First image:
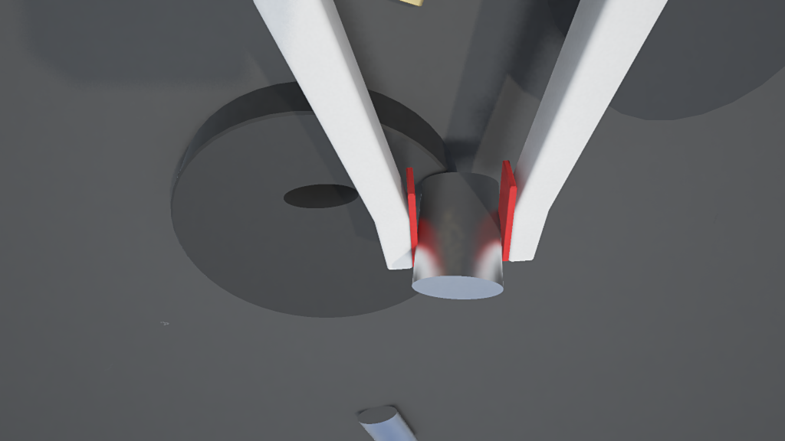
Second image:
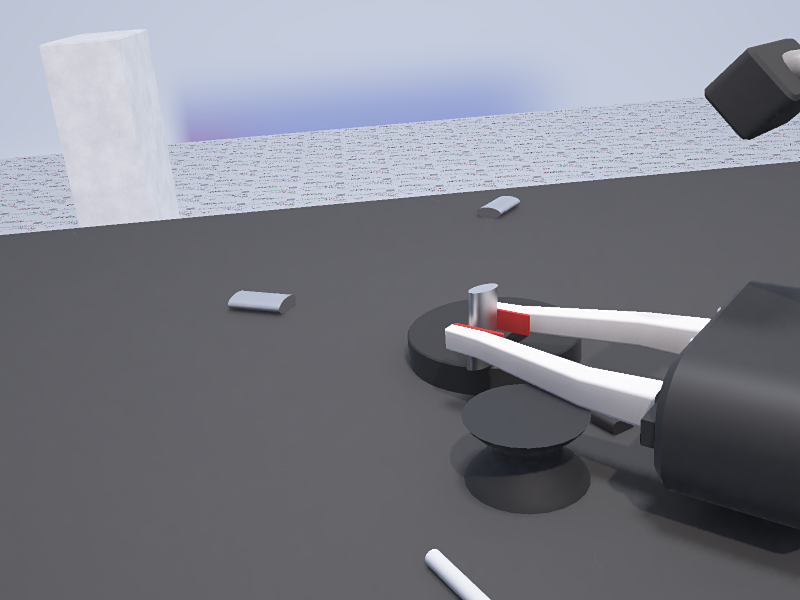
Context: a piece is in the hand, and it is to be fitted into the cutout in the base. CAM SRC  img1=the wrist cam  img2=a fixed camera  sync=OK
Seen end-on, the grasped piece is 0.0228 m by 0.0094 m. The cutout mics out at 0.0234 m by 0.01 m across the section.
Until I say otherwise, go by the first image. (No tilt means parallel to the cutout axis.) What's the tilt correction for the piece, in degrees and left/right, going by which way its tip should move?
8° left

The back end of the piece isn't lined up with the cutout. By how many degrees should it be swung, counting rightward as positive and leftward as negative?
+8°

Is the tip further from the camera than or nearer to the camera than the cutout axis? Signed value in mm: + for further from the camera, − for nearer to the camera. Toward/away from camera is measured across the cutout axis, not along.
-5.1

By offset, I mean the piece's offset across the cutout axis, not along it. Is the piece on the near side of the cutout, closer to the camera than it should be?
Yes

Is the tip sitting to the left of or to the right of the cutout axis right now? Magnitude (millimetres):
42.3 mm right
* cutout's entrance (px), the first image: [321, 196]
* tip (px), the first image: [460, 184]
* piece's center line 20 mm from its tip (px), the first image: [458, 232]
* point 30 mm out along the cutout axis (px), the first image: [314, 271]
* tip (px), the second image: [481, 364]
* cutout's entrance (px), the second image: [517, 336]
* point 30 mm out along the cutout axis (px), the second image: [516, 284]
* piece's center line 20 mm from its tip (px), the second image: [482, 325]
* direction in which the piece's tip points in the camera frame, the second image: [0.00, 0.96, 0.26]
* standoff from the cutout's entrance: 2.6 mm
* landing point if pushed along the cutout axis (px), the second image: [481, 368]
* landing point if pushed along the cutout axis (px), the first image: [459, 178]
